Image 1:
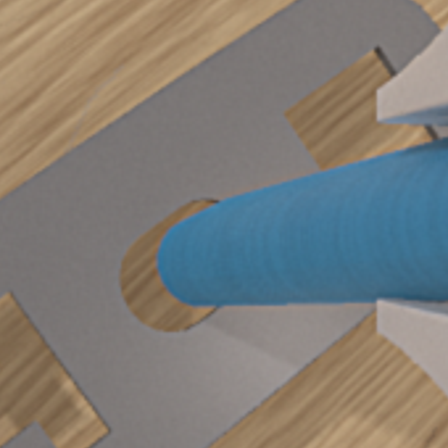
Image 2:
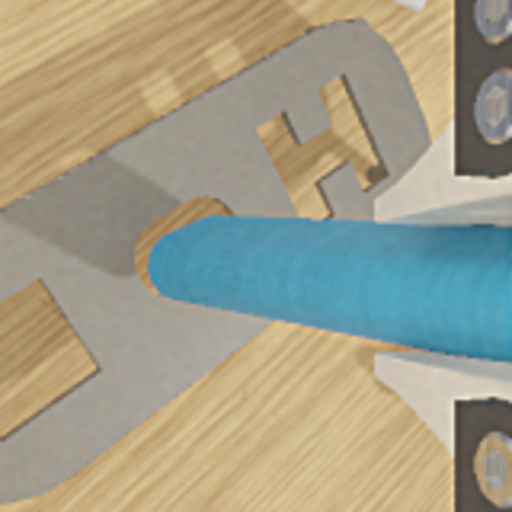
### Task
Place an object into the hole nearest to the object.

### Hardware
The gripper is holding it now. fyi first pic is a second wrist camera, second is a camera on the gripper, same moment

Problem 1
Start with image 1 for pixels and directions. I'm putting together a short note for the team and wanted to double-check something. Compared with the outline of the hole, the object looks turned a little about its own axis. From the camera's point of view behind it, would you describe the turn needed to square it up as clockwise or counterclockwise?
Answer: Counterclockwise
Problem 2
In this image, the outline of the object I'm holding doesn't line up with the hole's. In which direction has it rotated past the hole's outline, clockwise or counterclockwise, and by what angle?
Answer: Clockwise, 9°.
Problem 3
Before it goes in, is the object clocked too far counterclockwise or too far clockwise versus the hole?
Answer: clockwise
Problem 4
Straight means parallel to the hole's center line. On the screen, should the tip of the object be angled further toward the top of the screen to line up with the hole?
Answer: No
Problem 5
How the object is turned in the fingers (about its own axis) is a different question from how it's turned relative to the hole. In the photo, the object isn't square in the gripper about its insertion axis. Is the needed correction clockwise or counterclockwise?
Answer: Clockwise
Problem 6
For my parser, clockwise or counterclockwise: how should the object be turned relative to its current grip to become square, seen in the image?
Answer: clockwise
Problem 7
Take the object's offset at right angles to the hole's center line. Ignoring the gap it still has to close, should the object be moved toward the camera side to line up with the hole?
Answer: Yes
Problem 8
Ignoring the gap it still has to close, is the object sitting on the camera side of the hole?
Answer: No
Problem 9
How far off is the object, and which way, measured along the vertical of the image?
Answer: 0.9 mm toward the top
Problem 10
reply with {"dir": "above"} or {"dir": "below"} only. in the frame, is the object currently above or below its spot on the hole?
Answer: {"dir": "above"}
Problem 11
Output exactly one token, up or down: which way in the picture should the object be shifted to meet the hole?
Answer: down
